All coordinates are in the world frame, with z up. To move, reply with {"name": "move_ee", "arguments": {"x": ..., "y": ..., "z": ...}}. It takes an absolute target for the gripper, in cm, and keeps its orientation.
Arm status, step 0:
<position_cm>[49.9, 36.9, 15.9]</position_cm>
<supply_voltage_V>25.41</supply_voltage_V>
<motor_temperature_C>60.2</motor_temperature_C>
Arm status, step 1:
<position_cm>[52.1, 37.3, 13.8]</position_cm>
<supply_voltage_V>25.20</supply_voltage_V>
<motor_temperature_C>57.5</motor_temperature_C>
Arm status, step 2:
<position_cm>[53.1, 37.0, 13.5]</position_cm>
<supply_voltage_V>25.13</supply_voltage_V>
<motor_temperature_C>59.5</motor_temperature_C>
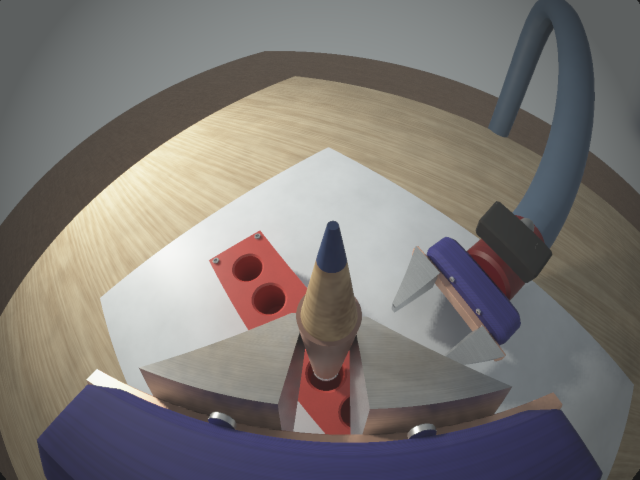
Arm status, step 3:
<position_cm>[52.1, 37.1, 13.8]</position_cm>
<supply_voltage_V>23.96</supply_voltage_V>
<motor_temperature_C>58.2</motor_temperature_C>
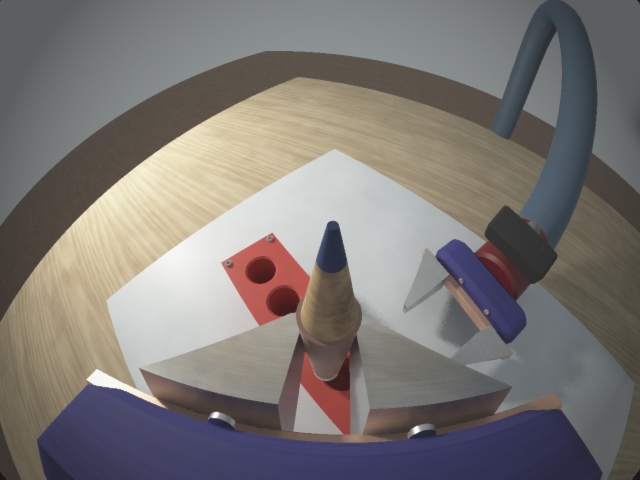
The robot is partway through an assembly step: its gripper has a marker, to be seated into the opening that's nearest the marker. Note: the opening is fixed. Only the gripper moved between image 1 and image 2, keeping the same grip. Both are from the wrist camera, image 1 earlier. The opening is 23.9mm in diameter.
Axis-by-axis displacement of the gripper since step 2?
[-1.0, 0.1, 0.3]
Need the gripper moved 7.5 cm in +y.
{"name": "move_ee", "arguments": {"x": 52.1, "y": 44.6, "z": 13.8}}
